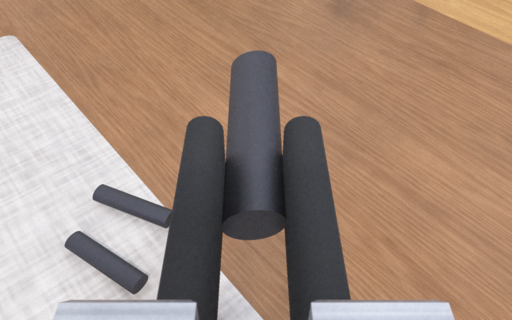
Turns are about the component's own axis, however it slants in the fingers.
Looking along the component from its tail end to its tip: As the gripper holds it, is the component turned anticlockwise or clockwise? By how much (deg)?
anticlockwise, 18°

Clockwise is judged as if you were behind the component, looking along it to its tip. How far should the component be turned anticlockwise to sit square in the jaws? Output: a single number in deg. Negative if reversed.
-18

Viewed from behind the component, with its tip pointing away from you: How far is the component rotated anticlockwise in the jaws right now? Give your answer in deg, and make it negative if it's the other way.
18

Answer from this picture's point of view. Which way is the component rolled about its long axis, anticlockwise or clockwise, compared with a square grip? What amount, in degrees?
anticlockwise, 18°
